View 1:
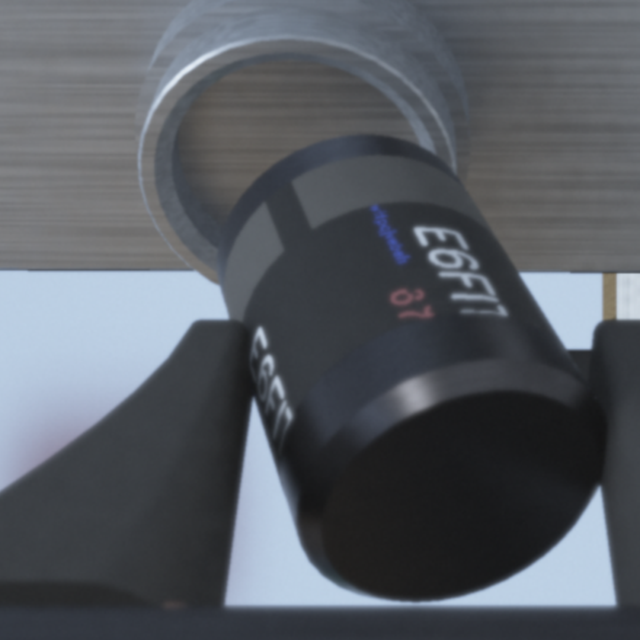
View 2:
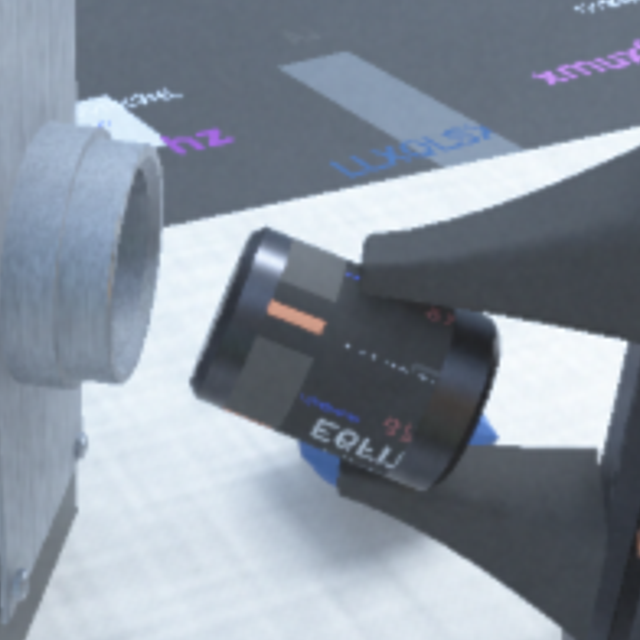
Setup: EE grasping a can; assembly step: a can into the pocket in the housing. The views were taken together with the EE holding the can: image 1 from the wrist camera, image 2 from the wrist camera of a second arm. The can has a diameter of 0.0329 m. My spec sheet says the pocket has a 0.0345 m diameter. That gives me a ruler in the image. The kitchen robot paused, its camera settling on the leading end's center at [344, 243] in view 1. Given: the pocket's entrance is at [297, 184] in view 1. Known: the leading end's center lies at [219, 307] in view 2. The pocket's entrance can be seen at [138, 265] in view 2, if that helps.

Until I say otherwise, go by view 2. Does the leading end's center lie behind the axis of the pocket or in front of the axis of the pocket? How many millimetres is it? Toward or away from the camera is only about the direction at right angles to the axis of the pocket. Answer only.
4 mm behind
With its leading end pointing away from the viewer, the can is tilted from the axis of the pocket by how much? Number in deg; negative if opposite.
-9
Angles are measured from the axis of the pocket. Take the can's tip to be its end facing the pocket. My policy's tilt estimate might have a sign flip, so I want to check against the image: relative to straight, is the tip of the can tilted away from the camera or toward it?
The tip is tilted toward the camera.
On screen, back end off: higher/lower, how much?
Lower, 15°
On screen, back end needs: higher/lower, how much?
Higher, 15°
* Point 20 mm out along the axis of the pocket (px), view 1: [284, 271]
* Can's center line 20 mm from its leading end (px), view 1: [388, 340]
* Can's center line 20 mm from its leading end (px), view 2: [325, 350]
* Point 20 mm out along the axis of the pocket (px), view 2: [251, 278]
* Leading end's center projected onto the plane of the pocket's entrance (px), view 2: [138, 297]
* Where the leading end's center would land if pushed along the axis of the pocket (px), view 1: [350, 181]
